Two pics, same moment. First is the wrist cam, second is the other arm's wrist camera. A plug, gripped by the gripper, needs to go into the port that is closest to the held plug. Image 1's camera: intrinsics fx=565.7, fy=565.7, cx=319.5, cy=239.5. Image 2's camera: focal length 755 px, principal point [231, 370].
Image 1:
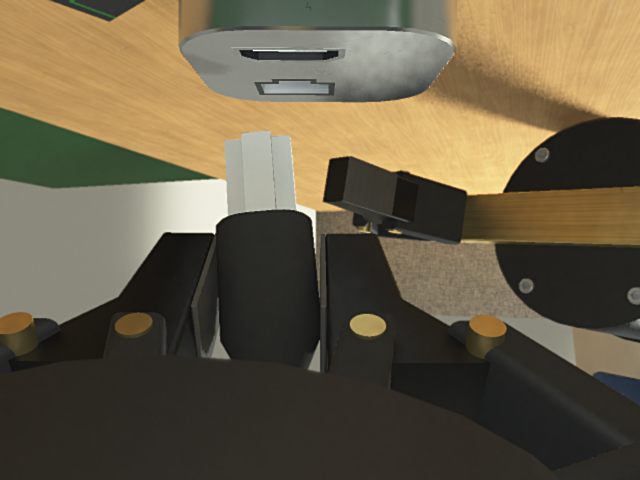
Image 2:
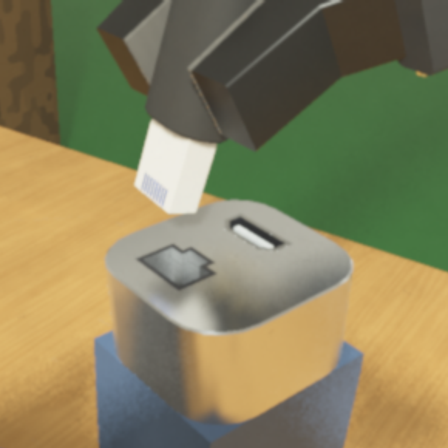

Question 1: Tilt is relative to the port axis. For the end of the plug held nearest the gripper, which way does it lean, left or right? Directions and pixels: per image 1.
right
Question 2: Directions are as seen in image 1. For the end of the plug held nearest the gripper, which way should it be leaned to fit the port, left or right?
left
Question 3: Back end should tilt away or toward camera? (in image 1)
away
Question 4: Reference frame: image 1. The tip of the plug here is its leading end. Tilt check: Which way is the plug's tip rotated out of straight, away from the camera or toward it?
The tip is rotated 18° away from the camera.
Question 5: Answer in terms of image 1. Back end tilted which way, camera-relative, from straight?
Toward the camera.
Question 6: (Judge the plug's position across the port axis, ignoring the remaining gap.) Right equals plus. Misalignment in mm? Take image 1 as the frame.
-6.7 mm
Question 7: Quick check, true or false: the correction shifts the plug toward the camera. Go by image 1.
False
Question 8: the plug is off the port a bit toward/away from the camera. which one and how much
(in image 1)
toward, 2.1 mm
